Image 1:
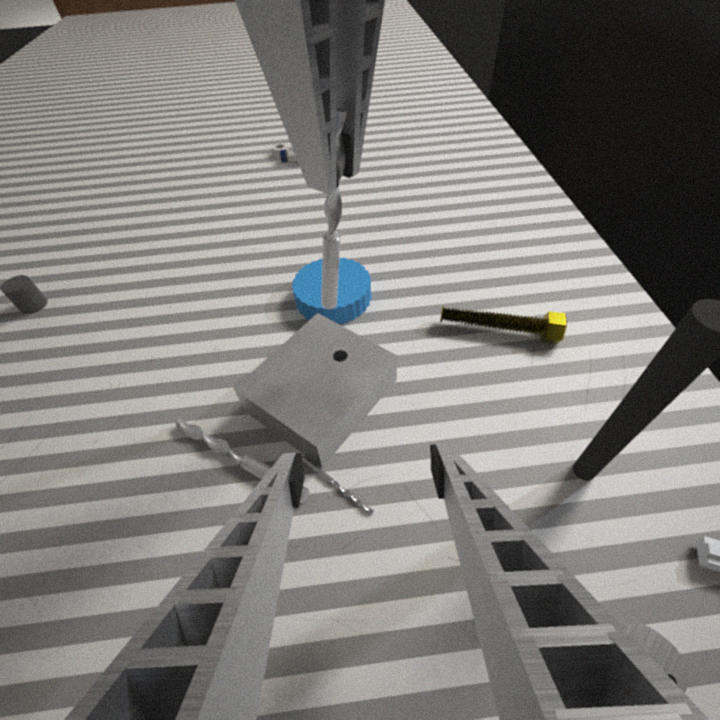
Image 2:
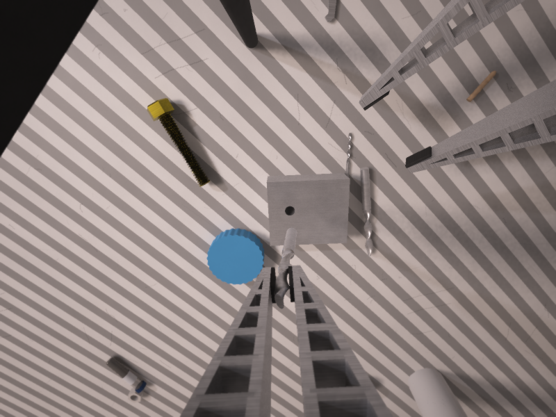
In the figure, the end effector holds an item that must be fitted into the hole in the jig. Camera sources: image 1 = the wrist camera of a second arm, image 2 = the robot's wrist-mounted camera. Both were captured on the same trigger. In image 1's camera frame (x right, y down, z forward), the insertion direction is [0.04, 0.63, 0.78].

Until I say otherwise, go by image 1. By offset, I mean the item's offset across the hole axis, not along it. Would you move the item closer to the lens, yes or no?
Yes
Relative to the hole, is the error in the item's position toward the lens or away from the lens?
Away from the lens
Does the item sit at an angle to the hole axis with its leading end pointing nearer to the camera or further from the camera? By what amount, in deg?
nearer, 1 degree
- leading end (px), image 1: (329, 305)
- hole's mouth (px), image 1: (340, 355)
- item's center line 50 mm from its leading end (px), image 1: (332, 218)
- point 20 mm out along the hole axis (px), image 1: (337, 333)
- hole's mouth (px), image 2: (289, 210)
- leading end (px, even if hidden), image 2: (291, 232)
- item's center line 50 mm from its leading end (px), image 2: (286, 260)
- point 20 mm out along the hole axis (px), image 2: (290, 218)
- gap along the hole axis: 39 mm
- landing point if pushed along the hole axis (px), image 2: (289, 214)
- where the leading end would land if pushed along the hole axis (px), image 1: (335, 353)
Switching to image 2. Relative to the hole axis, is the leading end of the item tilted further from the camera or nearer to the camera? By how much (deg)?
further, 5 degrees
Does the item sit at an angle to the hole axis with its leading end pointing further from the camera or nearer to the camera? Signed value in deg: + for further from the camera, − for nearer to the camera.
5
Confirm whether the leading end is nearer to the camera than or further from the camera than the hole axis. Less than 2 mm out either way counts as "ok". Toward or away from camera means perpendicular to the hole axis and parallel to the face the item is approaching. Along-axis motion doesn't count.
further
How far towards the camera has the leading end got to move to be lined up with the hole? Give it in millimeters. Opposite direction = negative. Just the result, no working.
3
